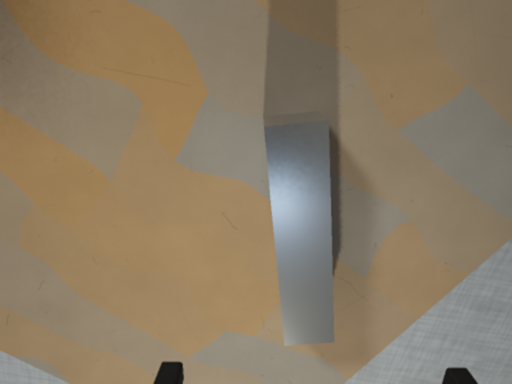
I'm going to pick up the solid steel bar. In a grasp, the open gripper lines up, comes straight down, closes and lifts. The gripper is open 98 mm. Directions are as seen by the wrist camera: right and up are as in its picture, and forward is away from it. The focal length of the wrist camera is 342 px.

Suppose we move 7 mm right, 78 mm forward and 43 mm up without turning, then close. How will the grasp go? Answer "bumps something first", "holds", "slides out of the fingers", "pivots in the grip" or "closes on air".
holds

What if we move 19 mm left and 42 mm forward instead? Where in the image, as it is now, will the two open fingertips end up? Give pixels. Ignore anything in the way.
(163, 327) and (360, 331)

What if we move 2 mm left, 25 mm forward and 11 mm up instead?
(190, 317) and (407, 322)

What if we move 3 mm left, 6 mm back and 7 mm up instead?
(171, 361) and (444, 367)

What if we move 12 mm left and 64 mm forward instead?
(185, 312) and (359, 315)

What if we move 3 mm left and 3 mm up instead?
(175, 362) and (435, 367)
